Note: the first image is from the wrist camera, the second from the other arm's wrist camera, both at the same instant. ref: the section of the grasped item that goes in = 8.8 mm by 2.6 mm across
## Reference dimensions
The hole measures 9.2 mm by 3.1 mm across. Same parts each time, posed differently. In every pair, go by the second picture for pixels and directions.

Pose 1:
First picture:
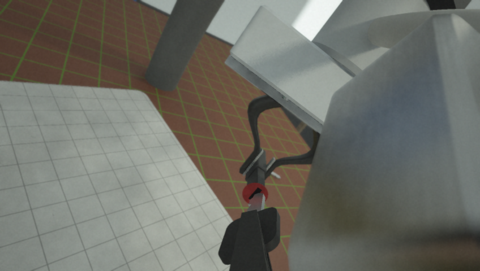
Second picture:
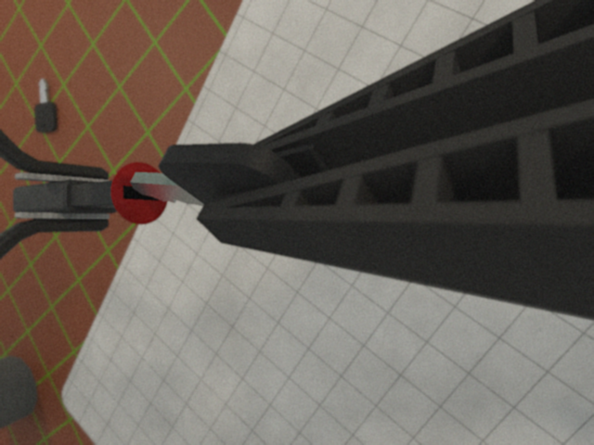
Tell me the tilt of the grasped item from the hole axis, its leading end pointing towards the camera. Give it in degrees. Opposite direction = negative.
-1

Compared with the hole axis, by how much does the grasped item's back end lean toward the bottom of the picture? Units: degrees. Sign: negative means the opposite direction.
6

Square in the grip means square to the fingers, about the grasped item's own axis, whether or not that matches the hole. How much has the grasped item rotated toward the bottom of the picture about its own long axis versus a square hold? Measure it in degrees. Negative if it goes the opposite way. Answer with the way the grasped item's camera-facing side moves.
13

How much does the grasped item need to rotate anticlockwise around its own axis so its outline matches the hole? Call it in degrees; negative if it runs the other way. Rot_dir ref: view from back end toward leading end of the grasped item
27

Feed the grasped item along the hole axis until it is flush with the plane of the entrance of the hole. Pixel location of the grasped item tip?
(140,186)

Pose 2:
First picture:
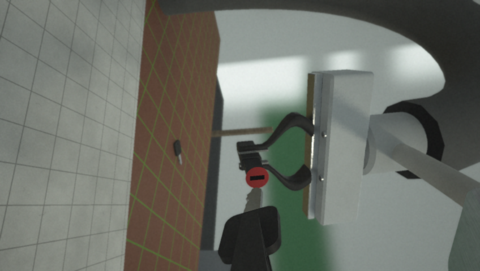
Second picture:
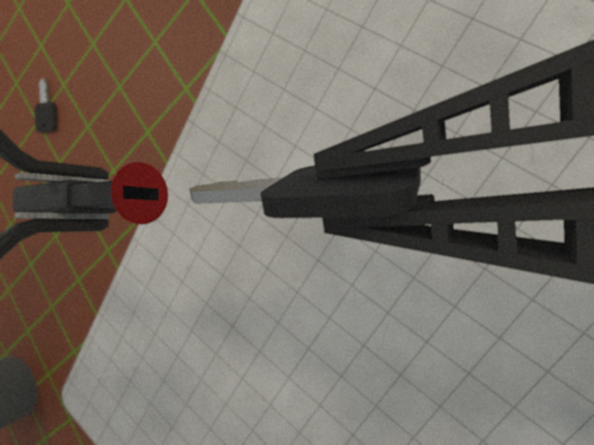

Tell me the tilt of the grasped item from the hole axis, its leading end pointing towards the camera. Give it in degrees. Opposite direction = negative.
13

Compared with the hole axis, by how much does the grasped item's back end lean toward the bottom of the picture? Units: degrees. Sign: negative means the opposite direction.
1

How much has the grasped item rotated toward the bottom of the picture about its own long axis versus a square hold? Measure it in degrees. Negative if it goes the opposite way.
8

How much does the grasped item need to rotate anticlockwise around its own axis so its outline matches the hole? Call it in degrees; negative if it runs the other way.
-20

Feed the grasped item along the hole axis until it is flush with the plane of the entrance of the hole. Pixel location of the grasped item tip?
(155,195)

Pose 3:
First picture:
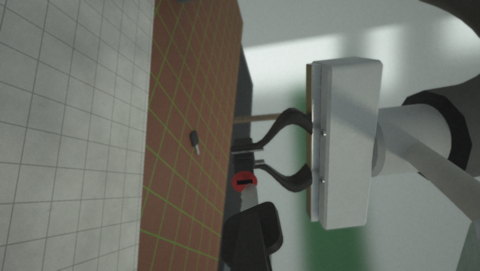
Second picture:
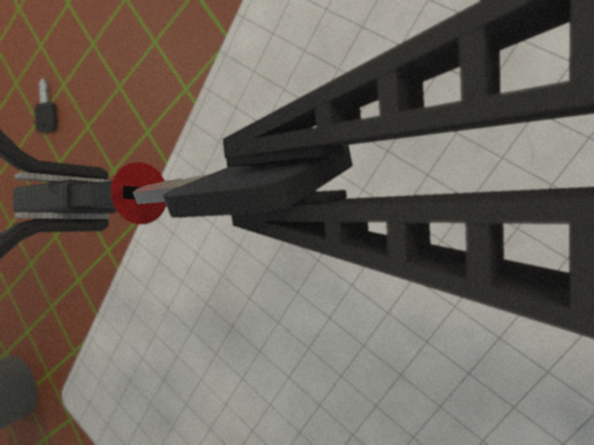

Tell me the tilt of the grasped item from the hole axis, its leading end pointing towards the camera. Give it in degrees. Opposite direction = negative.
0

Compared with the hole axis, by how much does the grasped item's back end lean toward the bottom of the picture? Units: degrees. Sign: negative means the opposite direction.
-1

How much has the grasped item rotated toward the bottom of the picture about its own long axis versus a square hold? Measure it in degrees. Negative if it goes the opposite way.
13

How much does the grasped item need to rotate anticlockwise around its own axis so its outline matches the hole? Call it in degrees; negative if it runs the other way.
-22

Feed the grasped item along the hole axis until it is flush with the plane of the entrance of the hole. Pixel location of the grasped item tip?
(133,193)

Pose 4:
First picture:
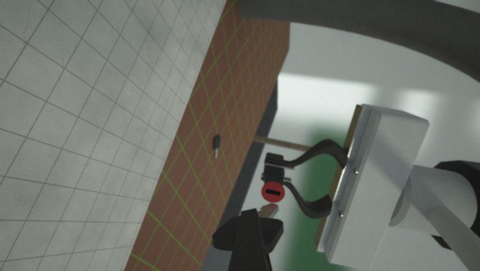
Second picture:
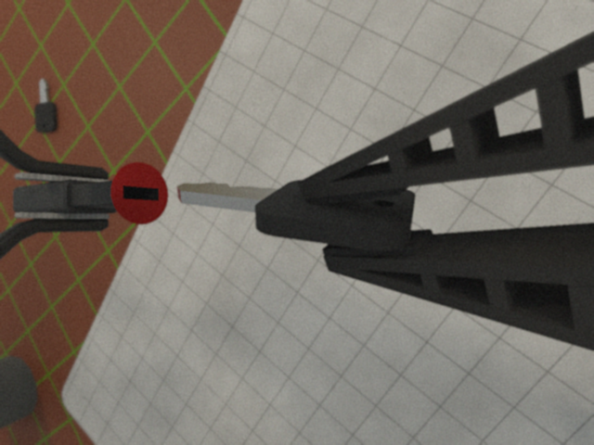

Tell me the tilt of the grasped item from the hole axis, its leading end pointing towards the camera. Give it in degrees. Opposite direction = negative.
17

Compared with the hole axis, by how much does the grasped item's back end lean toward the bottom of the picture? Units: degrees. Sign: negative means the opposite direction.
9

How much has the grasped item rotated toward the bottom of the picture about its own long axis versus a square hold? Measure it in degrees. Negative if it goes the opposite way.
-2

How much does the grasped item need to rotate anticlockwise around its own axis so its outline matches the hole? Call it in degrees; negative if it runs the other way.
-18

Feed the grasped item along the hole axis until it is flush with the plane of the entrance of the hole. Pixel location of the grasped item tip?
(141,193)
